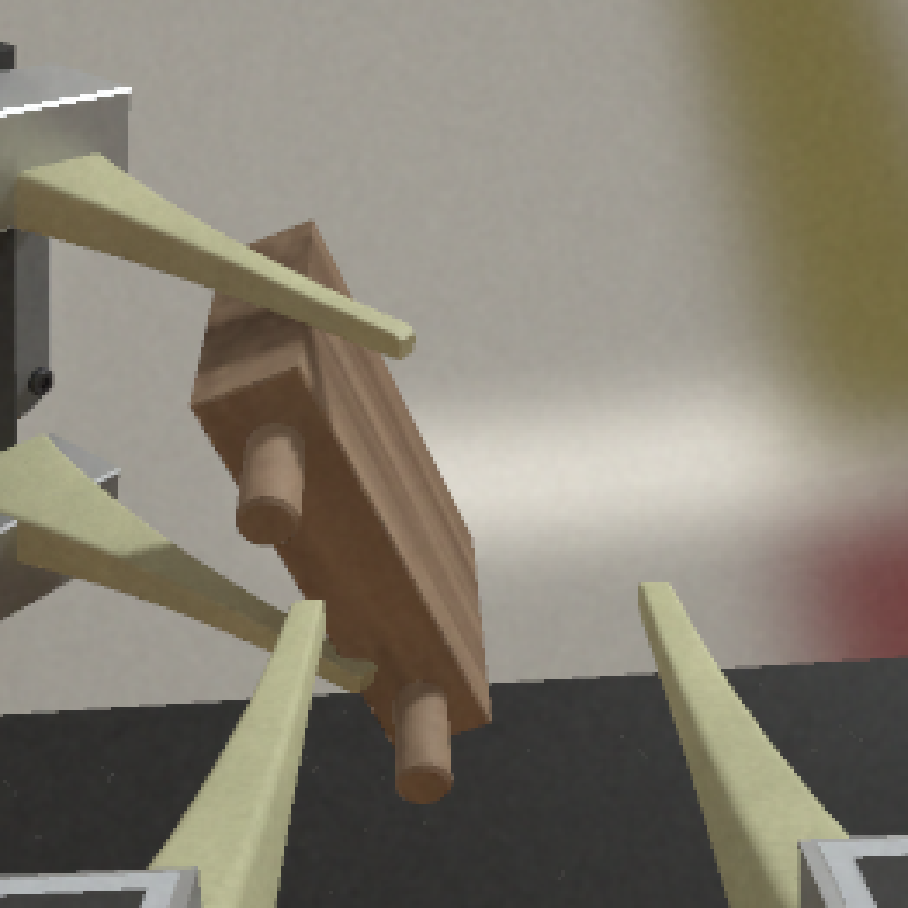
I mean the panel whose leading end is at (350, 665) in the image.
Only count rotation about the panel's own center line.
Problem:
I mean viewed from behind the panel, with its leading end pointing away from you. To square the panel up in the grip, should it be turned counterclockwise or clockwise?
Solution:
Counterclockwise
